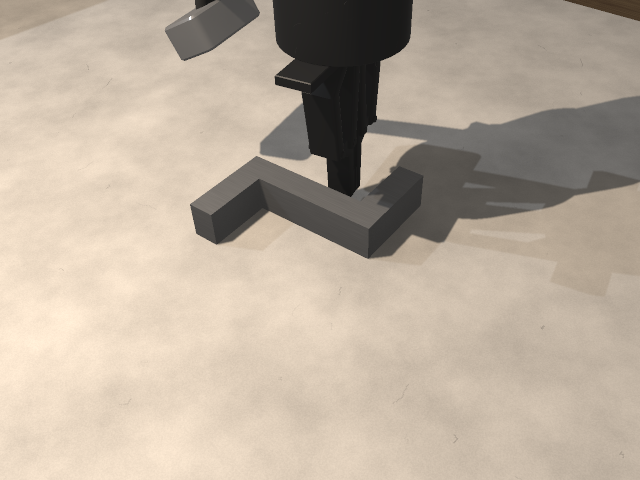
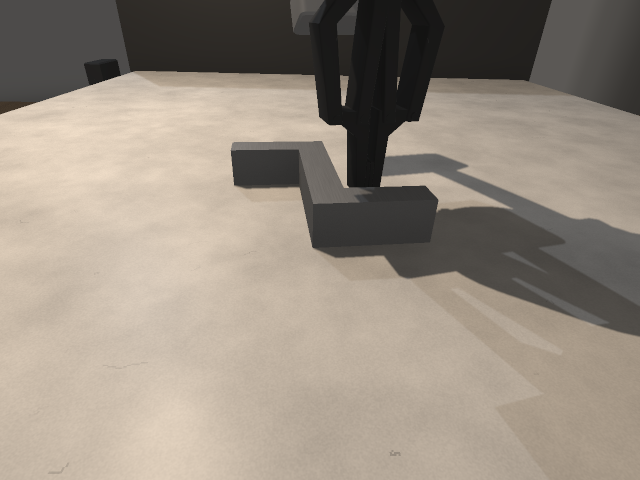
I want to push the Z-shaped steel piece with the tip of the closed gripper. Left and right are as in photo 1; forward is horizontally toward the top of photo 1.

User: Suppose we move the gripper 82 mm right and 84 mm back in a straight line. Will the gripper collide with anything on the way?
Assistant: Yes.
